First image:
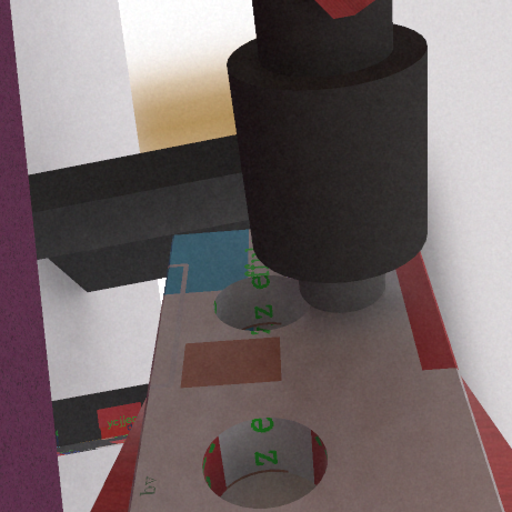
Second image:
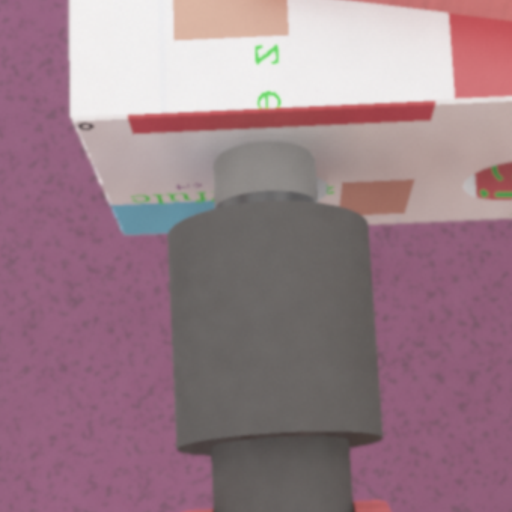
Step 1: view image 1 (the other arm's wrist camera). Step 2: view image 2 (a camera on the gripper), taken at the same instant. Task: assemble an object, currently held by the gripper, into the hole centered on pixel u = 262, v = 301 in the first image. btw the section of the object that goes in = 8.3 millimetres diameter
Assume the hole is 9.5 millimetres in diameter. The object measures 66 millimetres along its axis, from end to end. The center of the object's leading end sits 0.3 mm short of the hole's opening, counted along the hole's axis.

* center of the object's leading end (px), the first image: (342, 288)
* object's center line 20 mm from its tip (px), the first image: (328, 89)
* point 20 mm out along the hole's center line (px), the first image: (242, 102)
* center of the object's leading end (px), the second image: (263, 160)
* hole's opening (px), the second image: (274, 191)
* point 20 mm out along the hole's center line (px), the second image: (284, 416)
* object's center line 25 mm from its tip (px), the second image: (281, 468)
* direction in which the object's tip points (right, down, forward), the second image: [-0.05, -0.99, 0.14]
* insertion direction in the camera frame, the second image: [-0.04, -0.98, 0.17]
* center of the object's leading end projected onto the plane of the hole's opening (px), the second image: (263, 157)
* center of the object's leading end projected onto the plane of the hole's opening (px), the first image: (342, 291)

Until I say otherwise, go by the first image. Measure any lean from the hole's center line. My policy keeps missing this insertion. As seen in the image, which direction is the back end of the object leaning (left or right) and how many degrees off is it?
Left, 2 degrees

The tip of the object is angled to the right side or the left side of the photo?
It is angled to the right side.

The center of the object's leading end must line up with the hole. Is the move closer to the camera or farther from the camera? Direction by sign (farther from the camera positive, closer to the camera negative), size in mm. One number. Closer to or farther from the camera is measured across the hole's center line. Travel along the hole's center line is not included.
-0.9

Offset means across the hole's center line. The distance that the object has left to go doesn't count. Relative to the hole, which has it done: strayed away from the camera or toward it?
away

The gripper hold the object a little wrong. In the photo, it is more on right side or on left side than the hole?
Right side

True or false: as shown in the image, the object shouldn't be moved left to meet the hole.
False

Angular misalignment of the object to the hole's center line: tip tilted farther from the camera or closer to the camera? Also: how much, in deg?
farther, 1°

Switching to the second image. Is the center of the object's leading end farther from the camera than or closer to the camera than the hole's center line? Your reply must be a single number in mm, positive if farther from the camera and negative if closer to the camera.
-7.8

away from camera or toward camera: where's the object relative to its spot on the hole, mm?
toward camera, 7.8 mm
